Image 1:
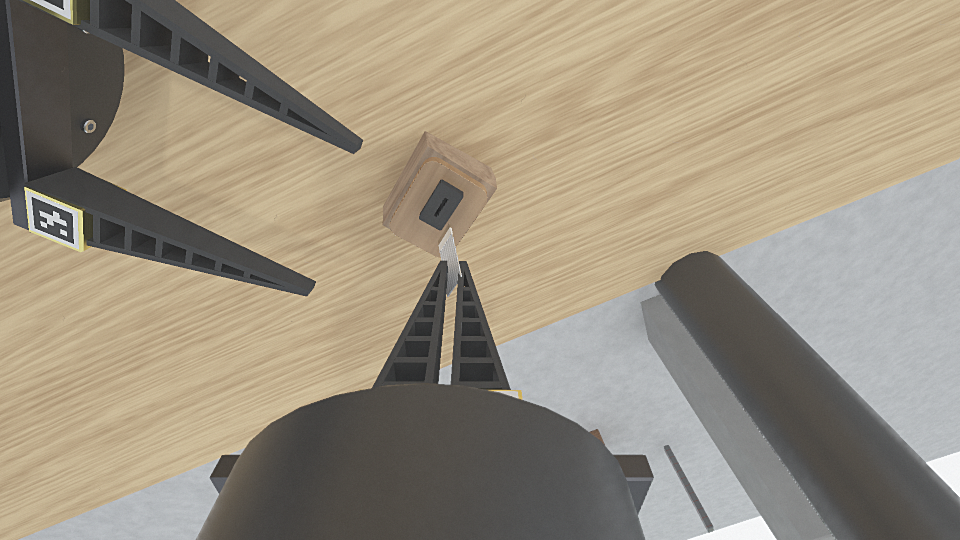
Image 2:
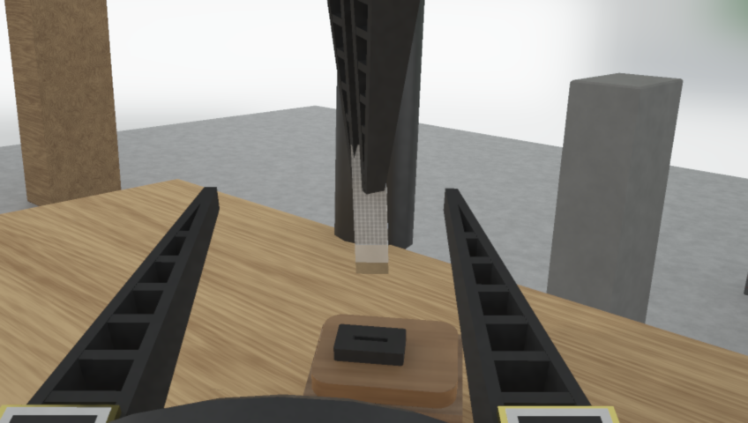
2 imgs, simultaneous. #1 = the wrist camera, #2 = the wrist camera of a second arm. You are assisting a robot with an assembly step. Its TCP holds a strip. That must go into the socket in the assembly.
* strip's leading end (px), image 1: (444,232)
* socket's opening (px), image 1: (440,207)
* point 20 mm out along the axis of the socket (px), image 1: (437,225)
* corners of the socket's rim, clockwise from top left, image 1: (444,197), (447,199), (436,217), (433,215)
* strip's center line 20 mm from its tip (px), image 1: (448,255)
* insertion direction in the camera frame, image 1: [-0.01, -0.55, 0.84]
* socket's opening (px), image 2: (370,338)
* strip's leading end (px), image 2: (372,273)
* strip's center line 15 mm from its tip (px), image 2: (370,229)
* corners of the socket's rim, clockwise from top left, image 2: (354,335), (387,338), (387,341), (353,338)
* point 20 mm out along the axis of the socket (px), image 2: (371,288)
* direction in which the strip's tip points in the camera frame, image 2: [0.03, 0.94, 0.33]
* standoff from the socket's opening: 23.2 mm
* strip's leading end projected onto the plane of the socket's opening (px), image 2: (371,331)
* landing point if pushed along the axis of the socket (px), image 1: (447,211)
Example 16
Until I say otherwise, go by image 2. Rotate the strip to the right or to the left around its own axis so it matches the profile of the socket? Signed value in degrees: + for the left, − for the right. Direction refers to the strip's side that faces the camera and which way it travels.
+1
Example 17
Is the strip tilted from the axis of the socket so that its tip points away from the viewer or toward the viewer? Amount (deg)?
9° toward
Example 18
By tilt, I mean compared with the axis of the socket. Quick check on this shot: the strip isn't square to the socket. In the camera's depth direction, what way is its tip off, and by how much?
Toward the camera, 9°
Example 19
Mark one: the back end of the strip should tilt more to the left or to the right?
right
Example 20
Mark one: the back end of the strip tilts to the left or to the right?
left
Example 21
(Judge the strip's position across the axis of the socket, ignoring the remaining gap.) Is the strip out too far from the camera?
Yes
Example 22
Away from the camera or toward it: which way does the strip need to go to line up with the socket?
toward
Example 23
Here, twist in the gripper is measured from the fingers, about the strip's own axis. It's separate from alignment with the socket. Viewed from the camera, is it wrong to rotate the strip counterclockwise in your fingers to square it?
No
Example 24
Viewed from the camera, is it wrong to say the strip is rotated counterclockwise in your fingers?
Yes
